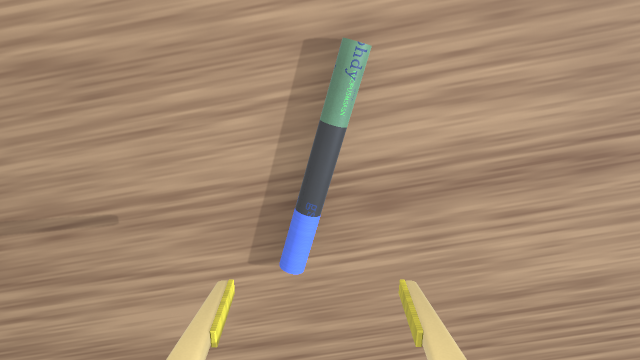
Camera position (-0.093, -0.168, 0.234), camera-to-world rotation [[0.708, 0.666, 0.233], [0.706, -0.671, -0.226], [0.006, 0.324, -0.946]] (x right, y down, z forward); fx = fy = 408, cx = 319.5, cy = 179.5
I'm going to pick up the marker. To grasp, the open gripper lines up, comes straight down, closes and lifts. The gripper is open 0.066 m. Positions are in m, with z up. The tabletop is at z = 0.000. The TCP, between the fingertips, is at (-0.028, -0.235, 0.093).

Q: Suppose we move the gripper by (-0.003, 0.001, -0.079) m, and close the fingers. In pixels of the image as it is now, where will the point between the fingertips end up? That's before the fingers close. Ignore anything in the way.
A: (314, 204)

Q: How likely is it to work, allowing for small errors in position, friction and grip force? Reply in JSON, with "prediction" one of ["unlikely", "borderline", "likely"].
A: {"prediction": "unlikely"}

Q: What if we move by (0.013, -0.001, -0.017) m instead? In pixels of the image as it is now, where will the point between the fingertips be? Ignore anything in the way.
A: (335, 283)

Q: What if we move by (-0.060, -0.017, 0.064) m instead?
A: (78, 334)

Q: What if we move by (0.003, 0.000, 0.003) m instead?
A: (321, 294)

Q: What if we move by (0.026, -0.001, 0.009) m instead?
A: (362, 341)
